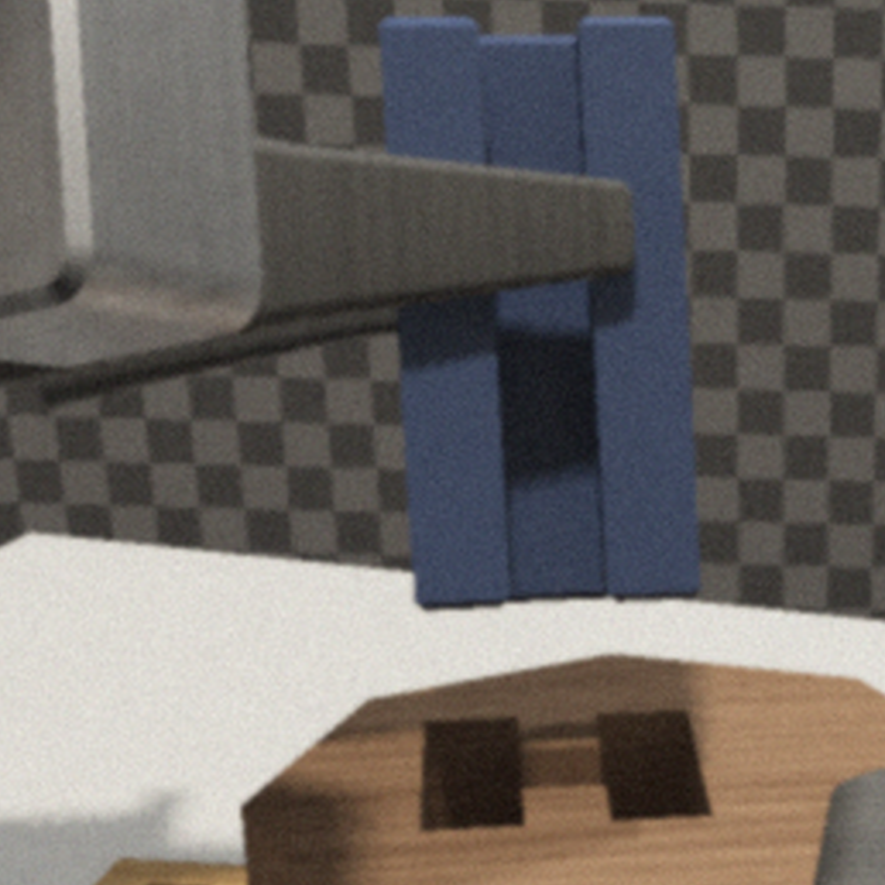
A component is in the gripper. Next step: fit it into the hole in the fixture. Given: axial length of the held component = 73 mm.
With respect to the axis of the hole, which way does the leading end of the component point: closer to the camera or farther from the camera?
Closer

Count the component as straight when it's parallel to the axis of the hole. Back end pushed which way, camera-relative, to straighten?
Toward the camera.

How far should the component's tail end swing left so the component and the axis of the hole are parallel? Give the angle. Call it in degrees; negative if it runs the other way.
-1

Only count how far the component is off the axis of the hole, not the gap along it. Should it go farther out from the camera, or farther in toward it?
Farther in toward the camera, 6.2 mm.

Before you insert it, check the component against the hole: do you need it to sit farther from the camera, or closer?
Closer

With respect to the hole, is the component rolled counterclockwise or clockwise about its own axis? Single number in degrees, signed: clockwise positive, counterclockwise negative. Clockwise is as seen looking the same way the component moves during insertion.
0

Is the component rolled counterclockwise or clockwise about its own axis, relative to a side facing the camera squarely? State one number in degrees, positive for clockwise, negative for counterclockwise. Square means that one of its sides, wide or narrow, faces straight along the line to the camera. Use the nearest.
-1

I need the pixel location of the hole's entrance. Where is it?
(562, 766)

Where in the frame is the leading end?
(555, 599)

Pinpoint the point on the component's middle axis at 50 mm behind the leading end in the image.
(535, 223)

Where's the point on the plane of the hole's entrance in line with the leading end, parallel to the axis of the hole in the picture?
(561, 748)
